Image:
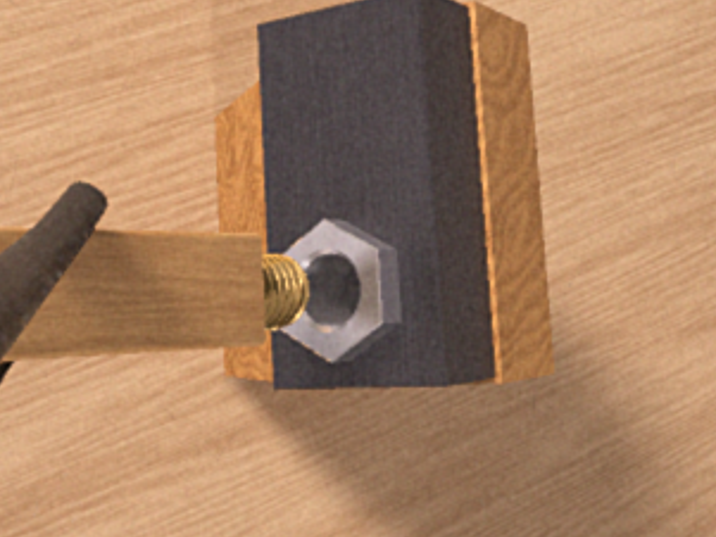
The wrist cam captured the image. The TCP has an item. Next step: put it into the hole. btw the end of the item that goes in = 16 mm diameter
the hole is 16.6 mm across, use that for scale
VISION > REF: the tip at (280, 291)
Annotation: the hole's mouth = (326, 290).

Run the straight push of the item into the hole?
Yes. It's lined up and straight, so slide it straight in.
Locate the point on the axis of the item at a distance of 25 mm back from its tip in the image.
(201, 292)
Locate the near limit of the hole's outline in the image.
(357, 289)
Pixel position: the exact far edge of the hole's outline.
(297, 290)
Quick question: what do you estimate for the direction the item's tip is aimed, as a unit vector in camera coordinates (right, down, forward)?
[0.52, 0.09, 0.85]
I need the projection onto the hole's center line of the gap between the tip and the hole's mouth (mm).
17.2
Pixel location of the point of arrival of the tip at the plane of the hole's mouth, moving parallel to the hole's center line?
(326, 290)
